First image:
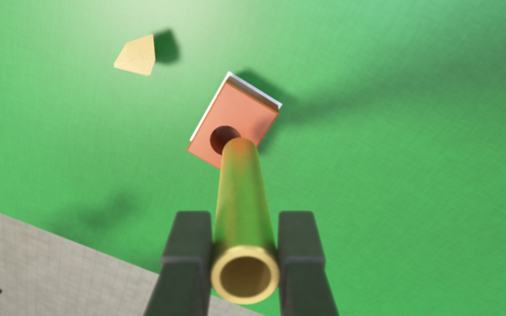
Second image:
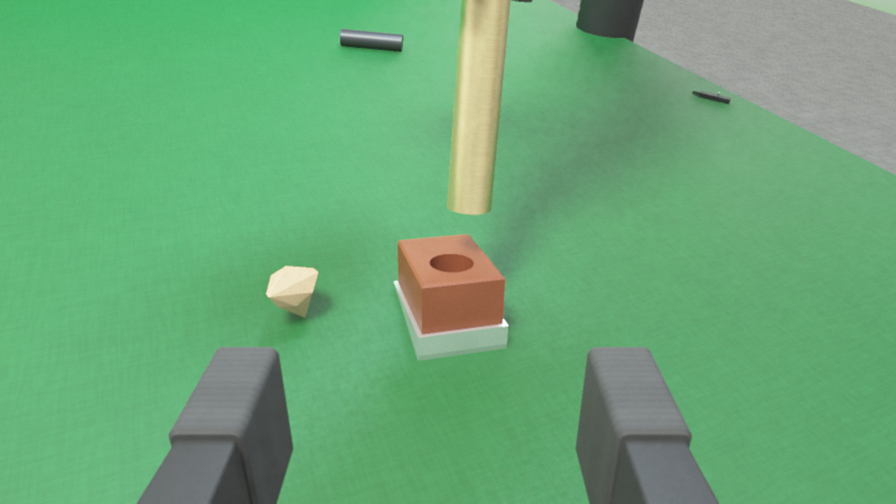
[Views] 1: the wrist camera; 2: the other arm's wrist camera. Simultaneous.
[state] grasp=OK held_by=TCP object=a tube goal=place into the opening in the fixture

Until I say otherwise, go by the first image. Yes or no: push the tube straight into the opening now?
No. Swing the tube's tail end 5 degrees to the left and 3 degrees away from the viewer, pivoting on its tip. Move the tube 9.8 mm to the left and 3.1 mm away from the viewer. Then push it straight in.
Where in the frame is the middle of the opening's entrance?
(225, 141)
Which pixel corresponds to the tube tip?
(240, 154)
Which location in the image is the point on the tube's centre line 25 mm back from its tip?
(241, 172)
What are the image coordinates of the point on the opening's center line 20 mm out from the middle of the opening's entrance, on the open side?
(221, 153)
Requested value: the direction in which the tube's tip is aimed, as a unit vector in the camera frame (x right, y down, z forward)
[-0.05, -0.35, 0.94]
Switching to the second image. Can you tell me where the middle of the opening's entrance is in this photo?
(451, 262)
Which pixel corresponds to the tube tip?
(469, 208)
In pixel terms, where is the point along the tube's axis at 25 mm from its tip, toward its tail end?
(473, 149)
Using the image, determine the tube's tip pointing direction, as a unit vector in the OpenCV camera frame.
[-0.07, 0.94, 0.33]
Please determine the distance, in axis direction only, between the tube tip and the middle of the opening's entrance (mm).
22.1
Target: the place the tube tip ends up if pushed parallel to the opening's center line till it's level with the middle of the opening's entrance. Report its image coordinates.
(467, 255)
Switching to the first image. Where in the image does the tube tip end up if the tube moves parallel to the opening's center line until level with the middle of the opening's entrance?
(243, 141)
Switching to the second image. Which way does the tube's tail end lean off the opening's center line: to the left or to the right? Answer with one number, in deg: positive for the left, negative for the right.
-3
